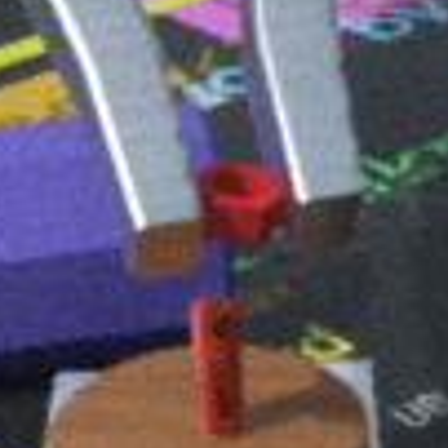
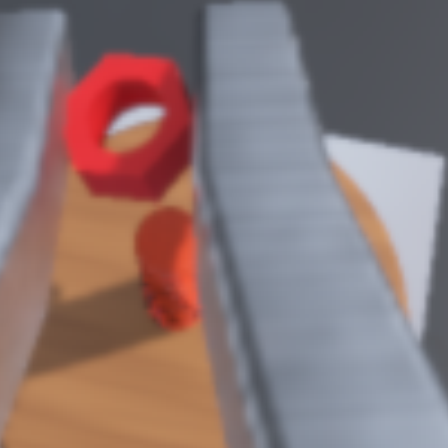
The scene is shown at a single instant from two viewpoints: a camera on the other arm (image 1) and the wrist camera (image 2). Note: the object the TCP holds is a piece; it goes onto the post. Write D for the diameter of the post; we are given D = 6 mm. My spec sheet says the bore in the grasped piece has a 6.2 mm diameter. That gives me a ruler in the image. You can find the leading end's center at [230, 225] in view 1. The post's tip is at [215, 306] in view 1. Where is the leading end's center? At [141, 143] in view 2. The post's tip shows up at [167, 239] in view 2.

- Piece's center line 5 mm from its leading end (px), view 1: [238, 185]
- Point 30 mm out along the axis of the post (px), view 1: [202, 63]
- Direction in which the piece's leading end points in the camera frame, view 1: [-0.11, 0.76, 0.65]
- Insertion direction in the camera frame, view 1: [0.11, 0.79, 0.60]
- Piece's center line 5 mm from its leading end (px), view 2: [124, 114]
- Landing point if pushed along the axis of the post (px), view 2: [150, 196]
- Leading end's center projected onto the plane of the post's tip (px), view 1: [234, 319]
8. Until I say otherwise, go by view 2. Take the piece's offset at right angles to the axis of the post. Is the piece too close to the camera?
No.
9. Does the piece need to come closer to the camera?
Yes.
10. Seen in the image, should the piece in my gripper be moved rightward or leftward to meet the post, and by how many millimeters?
Rightward, 0.8 mm
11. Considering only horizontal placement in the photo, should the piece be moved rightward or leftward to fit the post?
It should be moved rightward.
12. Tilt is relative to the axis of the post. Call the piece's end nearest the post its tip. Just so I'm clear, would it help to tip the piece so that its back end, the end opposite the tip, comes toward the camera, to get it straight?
Yes
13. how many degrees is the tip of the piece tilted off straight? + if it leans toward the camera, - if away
+7°
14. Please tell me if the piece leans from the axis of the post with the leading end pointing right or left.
Right
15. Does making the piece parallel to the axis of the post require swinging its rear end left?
No
